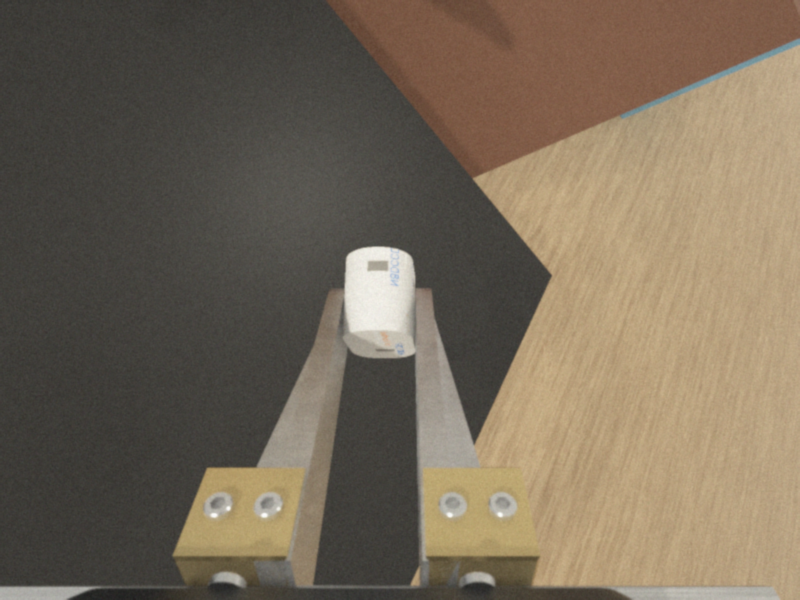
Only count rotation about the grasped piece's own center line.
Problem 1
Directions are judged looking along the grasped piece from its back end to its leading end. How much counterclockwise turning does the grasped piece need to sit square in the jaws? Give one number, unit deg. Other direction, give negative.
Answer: -4
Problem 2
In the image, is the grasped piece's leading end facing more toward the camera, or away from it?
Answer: Away
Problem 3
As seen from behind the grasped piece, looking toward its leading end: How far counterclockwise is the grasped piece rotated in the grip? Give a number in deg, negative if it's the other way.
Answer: 4
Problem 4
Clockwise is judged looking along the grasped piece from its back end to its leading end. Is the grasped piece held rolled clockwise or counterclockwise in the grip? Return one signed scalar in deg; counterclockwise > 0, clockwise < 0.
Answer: 4
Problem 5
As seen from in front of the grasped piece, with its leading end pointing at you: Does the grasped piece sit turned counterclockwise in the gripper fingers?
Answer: No
